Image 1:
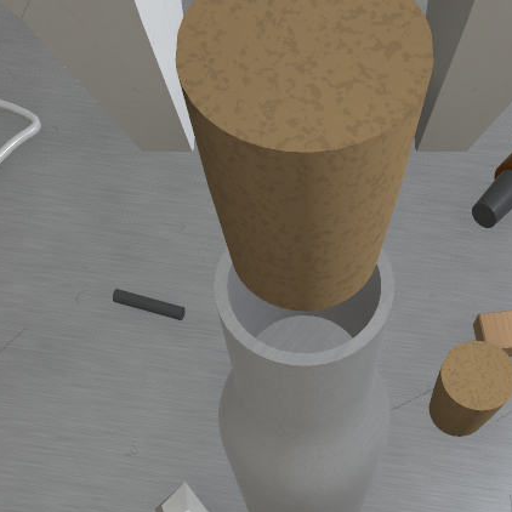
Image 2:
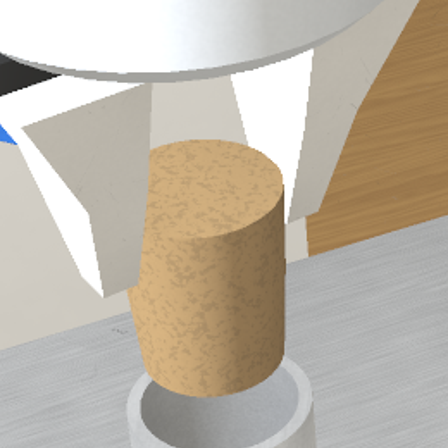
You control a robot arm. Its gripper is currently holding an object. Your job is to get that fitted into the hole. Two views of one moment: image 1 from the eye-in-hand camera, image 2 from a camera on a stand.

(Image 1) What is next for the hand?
It's lined up and straight, so slide it straight in.
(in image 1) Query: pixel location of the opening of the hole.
(304, 283)
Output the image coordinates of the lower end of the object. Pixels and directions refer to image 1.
(304, 245)
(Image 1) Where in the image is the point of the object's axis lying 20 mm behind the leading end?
(304, 150)
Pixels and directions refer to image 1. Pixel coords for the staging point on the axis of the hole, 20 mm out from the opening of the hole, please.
(304, 207)
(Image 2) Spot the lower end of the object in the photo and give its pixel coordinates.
(214, 351)
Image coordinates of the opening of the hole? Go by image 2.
(219, 400)
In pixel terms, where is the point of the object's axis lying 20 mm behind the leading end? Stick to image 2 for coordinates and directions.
(204, 259)
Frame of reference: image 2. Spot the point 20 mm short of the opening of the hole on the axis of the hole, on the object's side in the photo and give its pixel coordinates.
(210, 311)
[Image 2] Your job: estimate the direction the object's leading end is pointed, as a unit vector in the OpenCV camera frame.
[-0.02, 0.79, 0.61]
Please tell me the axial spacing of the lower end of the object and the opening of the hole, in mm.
11.1 mm
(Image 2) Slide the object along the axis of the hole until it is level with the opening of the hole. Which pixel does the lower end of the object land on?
(219, 400)
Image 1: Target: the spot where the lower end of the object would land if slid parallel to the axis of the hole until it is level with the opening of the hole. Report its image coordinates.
(304, 283)
